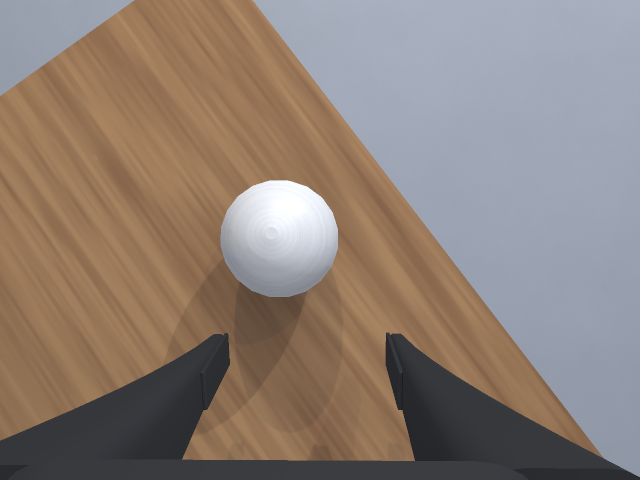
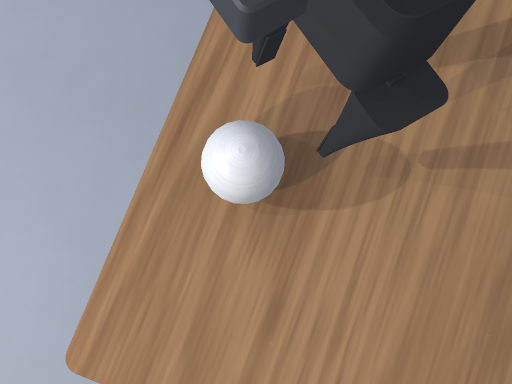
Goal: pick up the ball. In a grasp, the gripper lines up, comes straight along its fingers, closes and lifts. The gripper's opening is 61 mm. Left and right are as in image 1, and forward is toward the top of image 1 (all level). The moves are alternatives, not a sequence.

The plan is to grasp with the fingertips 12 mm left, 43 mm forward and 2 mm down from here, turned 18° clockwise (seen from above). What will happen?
It's held firmly, and lifts cleanly.

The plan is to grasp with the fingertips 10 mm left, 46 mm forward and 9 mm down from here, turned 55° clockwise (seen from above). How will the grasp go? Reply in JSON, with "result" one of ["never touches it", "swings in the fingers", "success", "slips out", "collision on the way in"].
{"result": "success"}

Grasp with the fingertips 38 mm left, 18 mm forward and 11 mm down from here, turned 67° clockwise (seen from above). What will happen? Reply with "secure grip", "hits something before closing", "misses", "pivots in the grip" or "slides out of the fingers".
misses

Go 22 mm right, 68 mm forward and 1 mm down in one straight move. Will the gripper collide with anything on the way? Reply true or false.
true

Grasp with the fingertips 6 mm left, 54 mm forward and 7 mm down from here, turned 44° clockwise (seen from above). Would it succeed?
Yes.

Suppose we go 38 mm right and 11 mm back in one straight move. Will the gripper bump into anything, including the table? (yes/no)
no

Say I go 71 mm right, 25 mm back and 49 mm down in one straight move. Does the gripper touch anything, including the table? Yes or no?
Yes
